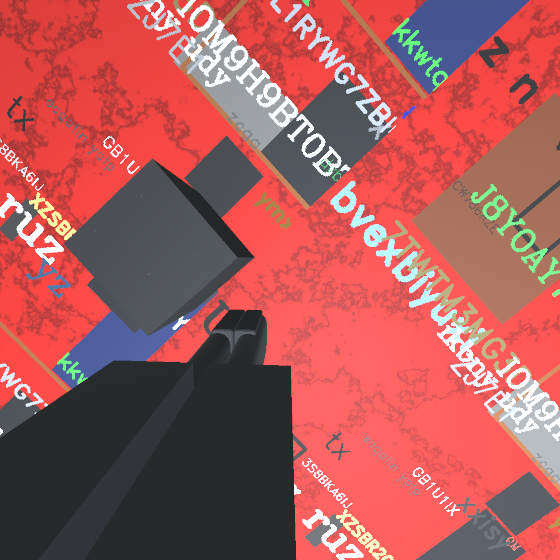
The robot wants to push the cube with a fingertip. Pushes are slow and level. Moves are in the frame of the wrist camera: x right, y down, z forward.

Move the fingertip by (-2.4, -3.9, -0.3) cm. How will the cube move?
It slides, and turns counterclockwise by about 25° (seen from above).

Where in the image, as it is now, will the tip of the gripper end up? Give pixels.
(196, 258)

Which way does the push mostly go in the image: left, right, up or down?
up

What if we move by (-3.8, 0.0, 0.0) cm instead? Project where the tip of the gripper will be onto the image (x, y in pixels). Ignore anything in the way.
(173, 333)

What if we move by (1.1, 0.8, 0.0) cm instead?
(266, 348)

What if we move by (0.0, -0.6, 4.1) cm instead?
(254, 311)
